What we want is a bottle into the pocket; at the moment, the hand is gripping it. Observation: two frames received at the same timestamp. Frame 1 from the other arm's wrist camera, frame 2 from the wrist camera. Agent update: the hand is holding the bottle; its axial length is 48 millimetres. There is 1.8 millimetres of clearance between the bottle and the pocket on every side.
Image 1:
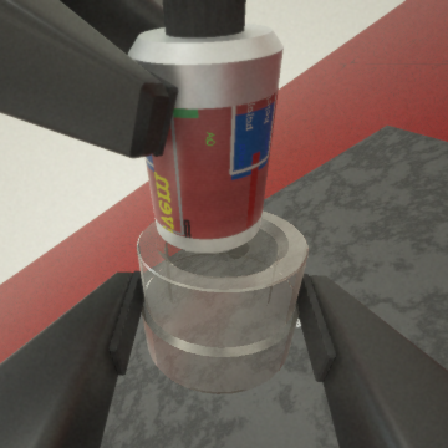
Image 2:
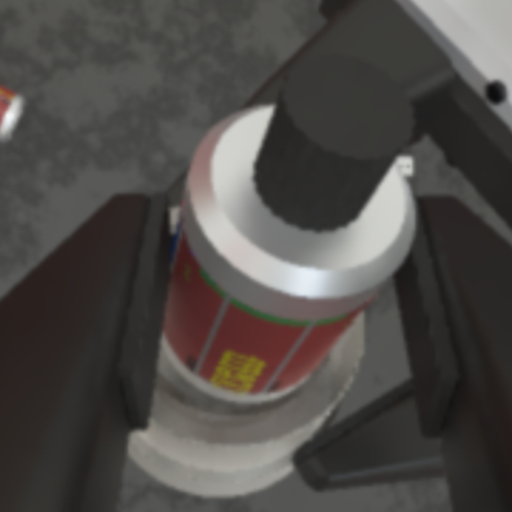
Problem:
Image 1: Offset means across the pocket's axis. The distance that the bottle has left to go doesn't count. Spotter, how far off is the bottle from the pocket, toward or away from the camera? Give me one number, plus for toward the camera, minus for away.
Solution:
-1.1 mm

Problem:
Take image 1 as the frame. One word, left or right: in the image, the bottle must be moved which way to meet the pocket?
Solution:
right

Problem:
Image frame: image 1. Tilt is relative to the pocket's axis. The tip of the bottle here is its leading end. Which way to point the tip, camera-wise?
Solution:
Toward the camera.
